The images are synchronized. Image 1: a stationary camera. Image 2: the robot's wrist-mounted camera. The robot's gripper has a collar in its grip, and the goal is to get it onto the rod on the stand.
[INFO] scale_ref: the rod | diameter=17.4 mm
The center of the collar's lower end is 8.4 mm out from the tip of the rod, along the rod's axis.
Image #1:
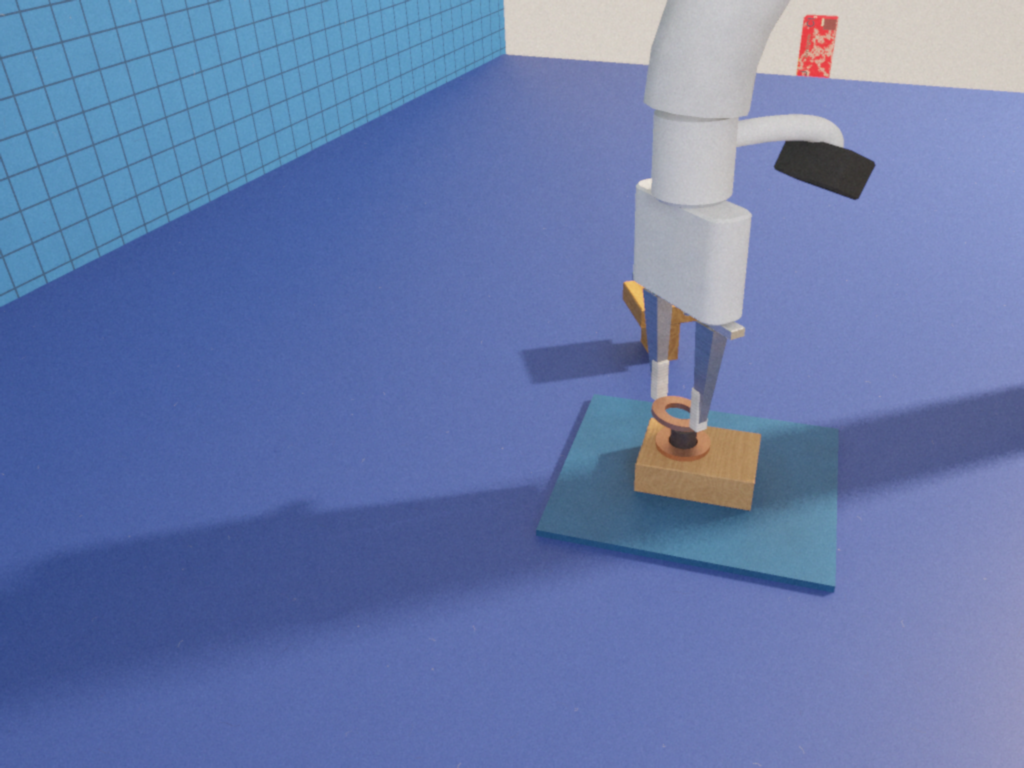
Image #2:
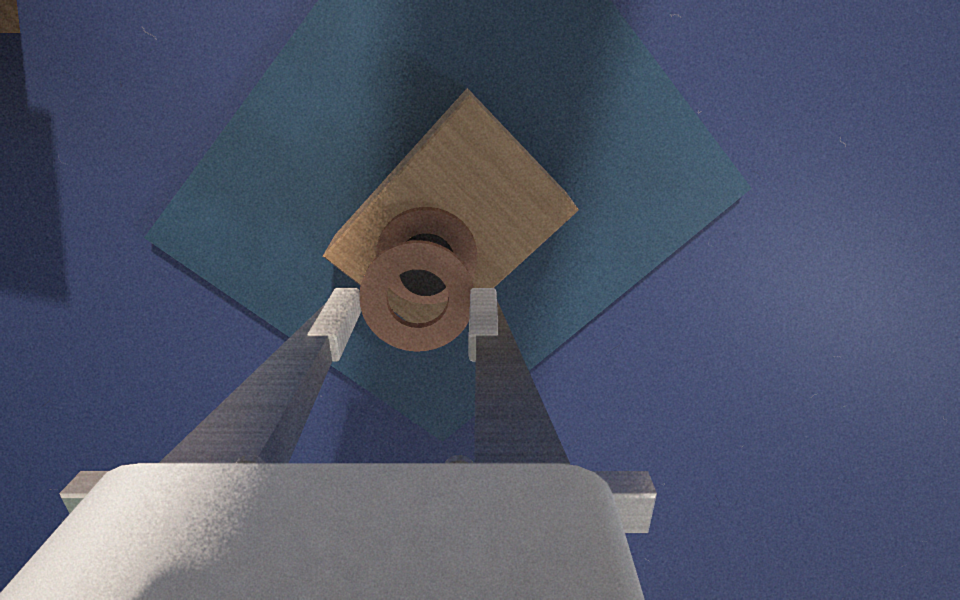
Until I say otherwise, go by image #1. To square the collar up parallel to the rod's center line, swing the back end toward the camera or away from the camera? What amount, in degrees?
3 degrees toward
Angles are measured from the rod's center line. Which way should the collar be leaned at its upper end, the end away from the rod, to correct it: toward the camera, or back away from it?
Toward the camera
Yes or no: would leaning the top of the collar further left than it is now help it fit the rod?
yes
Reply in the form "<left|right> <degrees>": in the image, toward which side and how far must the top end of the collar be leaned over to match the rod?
left 9
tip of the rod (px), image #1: [684, 426]
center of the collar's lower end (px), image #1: [678, 416]
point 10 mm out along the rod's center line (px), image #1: [685, 414]
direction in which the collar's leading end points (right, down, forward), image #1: [-0.12, 0.84, 0.52]
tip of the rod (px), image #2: [425, 273]
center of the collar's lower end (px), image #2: [418, 295]
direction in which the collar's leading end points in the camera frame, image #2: [-0.10, -0.33, 0.94]
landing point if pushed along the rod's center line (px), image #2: [419, 283]
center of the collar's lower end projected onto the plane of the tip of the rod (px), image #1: [677, 426]
